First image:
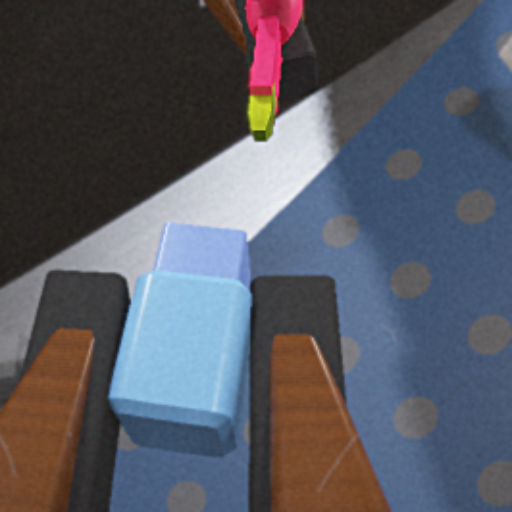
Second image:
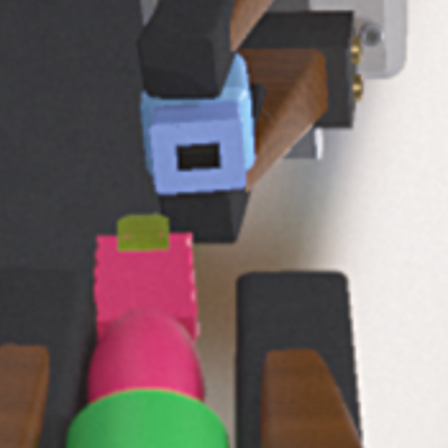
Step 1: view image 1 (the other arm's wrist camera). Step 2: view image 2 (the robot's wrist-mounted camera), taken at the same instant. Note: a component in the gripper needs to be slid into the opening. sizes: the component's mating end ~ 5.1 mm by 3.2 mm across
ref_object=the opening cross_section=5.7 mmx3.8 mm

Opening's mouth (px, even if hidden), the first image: (208, 251)
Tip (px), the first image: (259, 136)
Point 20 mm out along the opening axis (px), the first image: (232, 127)
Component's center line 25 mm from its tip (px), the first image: (272, 15)
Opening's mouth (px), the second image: (198, 157)
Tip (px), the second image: (143, 222)
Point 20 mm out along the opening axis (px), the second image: (199, 229)
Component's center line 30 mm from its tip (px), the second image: (146, 397)
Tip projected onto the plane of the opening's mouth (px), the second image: (151, 137)
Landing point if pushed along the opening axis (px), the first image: (236, 276)
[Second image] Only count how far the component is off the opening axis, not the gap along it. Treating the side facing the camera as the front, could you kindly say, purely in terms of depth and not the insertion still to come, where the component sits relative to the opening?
In front of it
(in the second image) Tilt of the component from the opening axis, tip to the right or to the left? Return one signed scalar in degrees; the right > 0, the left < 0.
-3
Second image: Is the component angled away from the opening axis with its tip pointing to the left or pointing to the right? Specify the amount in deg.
Left, 3 degrees
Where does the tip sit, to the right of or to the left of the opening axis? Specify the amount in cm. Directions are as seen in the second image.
Left, 0.61 cm
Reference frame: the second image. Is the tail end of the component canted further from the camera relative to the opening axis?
Yes
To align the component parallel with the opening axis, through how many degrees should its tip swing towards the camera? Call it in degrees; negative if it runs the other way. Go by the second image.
-2
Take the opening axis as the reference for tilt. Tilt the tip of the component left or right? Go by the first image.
Left
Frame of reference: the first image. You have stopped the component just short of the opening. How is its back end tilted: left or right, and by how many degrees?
Left, 2°
